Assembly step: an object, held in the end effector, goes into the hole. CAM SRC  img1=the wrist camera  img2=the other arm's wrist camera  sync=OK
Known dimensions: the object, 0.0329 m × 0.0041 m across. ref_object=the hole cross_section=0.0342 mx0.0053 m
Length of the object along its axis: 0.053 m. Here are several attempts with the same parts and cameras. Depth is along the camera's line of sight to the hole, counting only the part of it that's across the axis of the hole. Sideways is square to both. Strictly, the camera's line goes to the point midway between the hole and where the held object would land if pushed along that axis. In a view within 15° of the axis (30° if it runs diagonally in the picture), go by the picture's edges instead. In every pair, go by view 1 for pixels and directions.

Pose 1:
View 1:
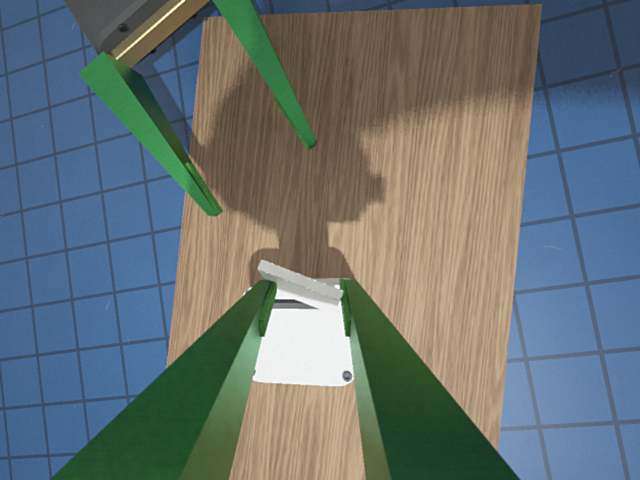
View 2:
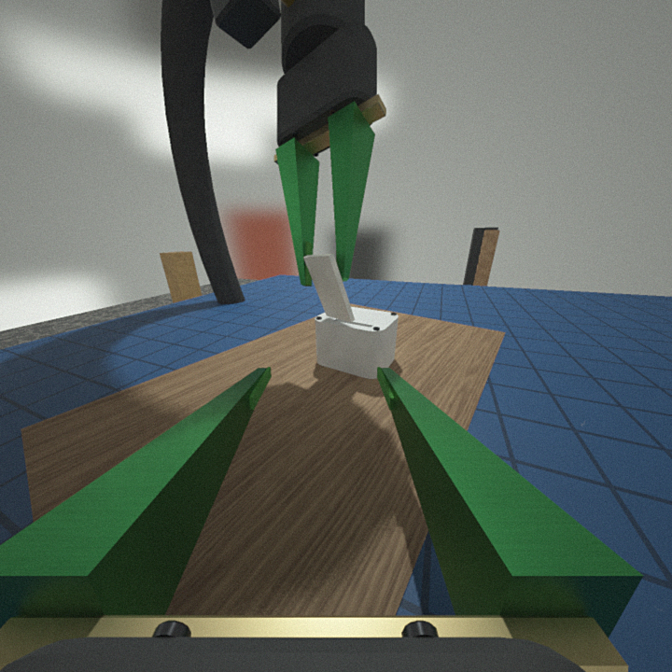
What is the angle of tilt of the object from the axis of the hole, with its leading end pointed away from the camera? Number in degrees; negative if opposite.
18
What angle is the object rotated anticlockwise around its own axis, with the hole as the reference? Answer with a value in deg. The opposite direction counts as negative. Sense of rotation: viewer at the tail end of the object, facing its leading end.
-21
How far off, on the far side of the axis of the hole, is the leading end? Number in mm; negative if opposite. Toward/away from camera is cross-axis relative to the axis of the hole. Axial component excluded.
-10

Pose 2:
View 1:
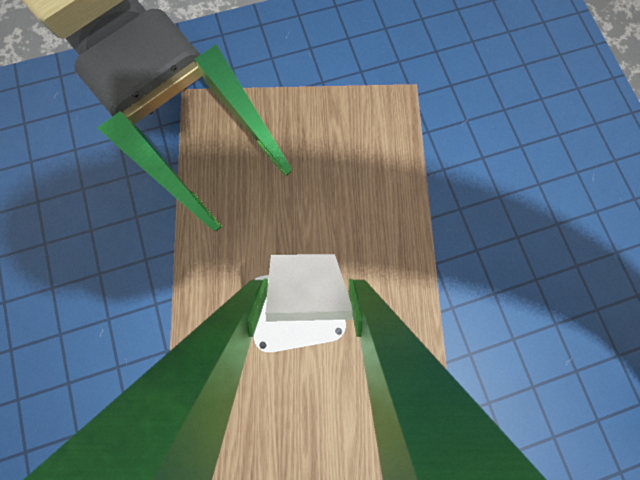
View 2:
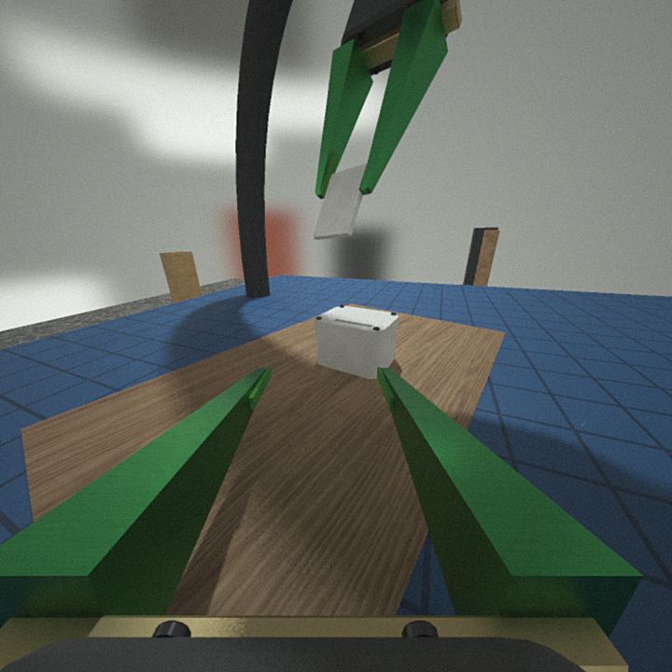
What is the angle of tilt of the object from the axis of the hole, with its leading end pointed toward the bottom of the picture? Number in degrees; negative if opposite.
-32
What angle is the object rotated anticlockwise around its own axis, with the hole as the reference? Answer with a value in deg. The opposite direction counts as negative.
-10
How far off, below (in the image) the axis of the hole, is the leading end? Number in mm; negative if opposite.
-11

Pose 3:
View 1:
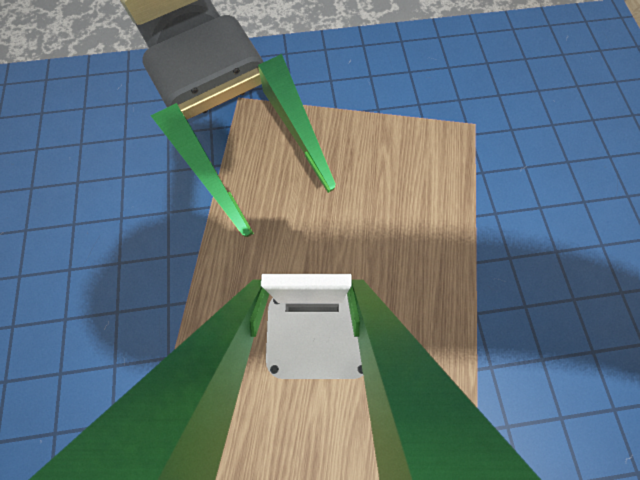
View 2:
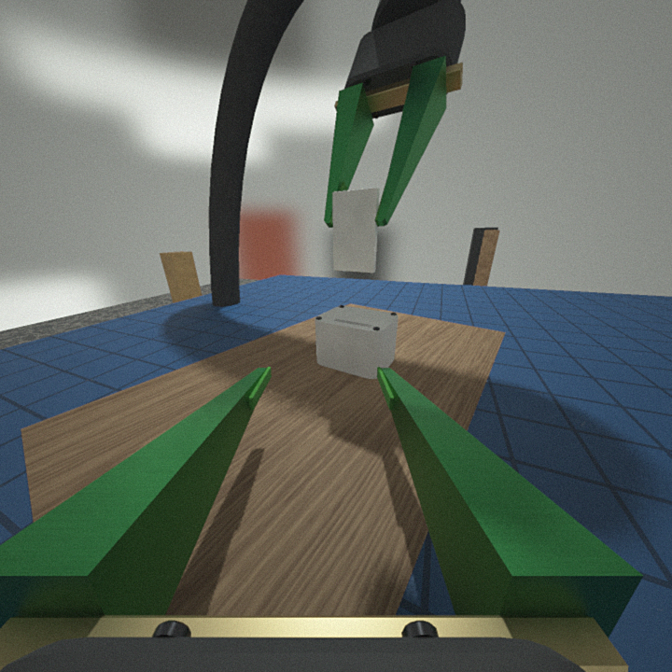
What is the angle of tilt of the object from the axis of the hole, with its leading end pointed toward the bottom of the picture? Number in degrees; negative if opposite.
0
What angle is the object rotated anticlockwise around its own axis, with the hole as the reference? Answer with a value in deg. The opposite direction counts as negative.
0
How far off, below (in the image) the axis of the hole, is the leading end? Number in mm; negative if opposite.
0

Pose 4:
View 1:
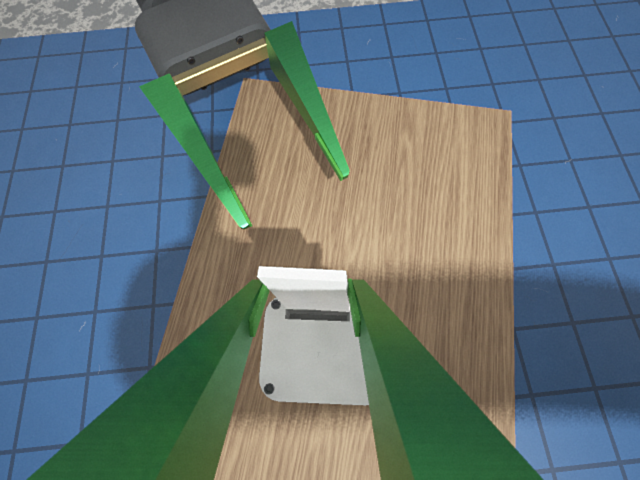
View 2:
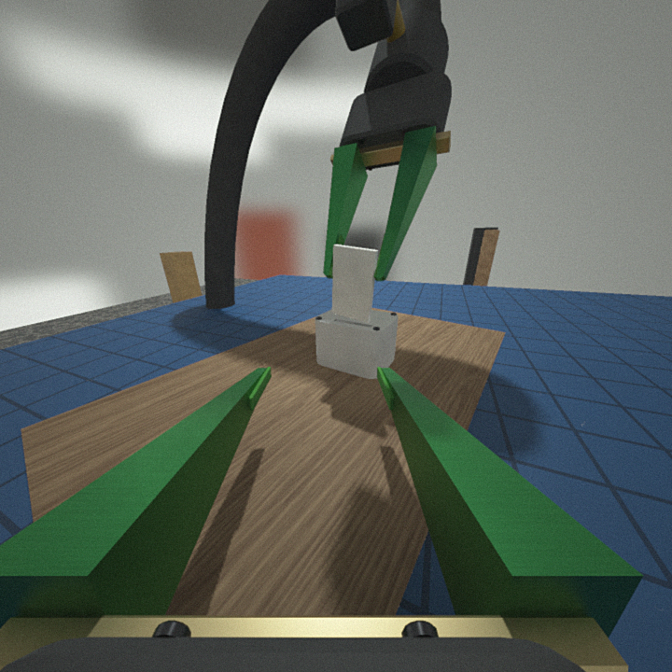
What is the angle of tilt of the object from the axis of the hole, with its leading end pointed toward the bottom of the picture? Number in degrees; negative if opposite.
5
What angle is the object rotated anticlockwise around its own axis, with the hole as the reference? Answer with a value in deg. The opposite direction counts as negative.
-3
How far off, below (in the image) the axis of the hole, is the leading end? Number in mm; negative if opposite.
-4
